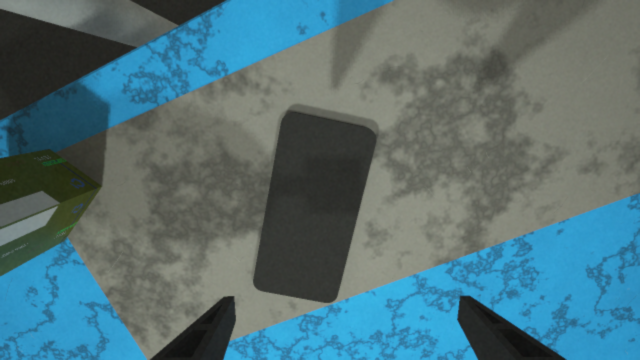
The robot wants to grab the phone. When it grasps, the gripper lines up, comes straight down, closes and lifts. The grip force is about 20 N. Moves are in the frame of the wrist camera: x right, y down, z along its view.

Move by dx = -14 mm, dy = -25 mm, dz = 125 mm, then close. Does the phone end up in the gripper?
Yes
